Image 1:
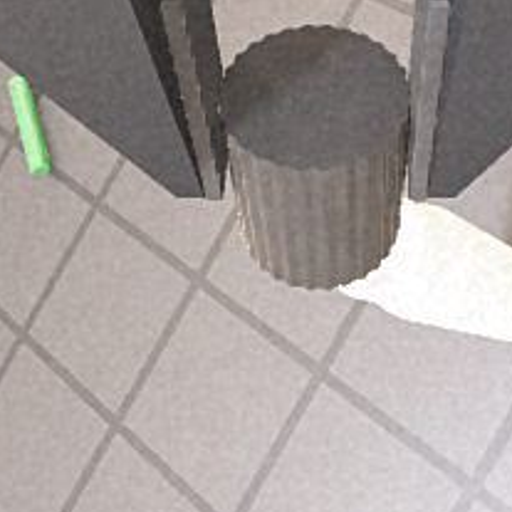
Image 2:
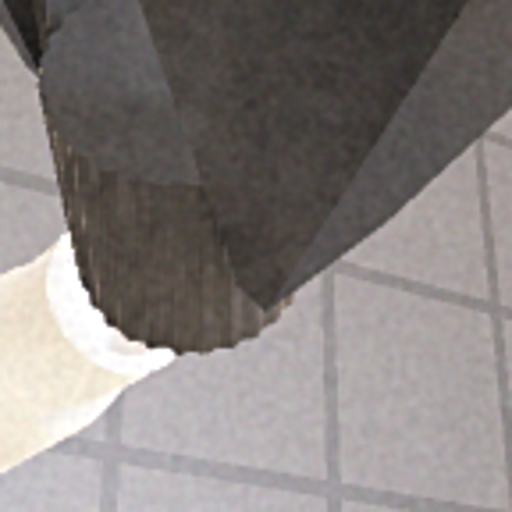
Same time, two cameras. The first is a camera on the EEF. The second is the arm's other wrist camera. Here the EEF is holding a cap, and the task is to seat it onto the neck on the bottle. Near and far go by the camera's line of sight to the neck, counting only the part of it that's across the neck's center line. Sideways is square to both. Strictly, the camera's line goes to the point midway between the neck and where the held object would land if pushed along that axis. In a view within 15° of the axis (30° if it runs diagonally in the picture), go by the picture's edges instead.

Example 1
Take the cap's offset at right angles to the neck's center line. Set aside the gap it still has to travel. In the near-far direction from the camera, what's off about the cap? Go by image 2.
It's too near the camera.
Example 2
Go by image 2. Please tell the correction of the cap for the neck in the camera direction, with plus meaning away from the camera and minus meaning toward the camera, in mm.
+1.1 mm
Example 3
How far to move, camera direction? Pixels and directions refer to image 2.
1.1 mm away from the camera.
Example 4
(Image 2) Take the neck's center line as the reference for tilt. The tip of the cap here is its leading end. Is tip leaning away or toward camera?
away
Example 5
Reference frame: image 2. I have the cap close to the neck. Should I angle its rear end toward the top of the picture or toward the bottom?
Bottom
